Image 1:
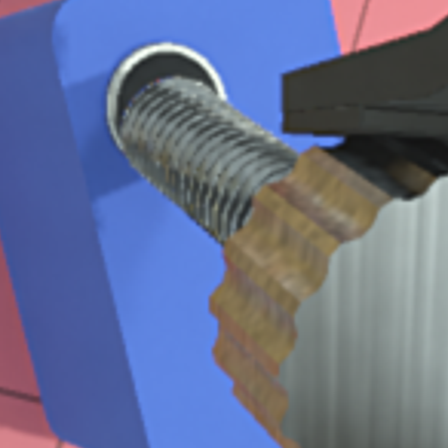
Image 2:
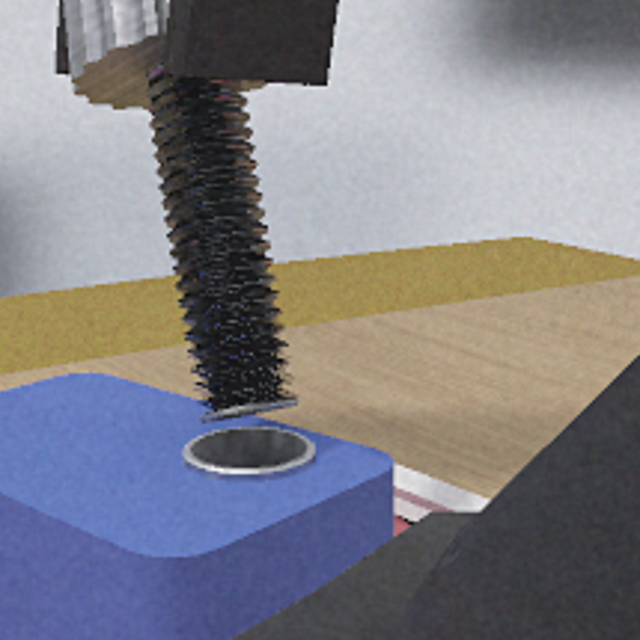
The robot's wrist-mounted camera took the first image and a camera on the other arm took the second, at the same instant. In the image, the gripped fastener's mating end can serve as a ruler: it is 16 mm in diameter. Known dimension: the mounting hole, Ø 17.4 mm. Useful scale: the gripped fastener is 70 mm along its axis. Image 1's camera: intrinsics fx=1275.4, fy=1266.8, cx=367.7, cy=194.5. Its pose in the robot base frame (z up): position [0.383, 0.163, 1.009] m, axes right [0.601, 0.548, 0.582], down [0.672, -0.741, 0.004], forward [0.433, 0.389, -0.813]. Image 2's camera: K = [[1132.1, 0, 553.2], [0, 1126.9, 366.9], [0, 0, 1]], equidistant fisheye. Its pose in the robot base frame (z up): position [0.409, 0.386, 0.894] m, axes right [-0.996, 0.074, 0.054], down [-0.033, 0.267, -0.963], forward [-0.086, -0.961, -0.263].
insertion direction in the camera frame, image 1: [-0.58, 0.00, 0.81]
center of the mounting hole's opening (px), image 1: (170, 108)
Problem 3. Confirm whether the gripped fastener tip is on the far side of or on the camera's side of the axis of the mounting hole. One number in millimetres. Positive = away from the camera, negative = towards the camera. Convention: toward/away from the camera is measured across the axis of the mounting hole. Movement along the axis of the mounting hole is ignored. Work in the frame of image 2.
4
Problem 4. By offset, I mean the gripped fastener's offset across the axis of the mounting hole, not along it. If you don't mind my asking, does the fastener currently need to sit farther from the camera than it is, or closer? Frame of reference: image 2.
closer
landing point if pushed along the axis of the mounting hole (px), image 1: (156, 127)
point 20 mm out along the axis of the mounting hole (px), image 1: (237, 100)
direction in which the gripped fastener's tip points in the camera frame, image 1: [-0.52, -0.36, 0.77]
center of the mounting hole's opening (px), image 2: (249, 447)
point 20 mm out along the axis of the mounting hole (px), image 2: (246, 315)
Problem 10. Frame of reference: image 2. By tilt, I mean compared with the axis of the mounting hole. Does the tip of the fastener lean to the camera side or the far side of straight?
It leans to the camera side, by 19°.
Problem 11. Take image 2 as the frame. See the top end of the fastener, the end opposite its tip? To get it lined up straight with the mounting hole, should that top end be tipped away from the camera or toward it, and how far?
Toward the camera, 19 degrees.
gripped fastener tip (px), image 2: (250, 414)
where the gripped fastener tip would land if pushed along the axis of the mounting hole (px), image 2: (251, 439)
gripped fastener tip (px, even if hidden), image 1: (169, 126)
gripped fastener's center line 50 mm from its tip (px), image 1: (344, 266)
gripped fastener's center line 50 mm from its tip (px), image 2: (196, 95)
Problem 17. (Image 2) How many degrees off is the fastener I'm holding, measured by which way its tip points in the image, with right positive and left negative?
10°
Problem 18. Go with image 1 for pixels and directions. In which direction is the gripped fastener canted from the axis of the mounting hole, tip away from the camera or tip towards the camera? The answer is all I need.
away
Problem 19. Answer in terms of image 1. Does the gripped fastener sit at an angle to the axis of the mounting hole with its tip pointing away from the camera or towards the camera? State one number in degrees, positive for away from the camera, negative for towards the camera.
4
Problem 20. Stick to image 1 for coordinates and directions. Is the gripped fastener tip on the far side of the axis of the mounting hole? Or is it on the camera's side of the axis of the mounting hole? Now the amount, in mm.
camera's side, 3 mm
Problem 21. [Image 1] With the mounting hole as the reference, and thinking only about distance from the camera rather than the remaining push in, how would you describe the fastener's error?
Closer to the camera than the target
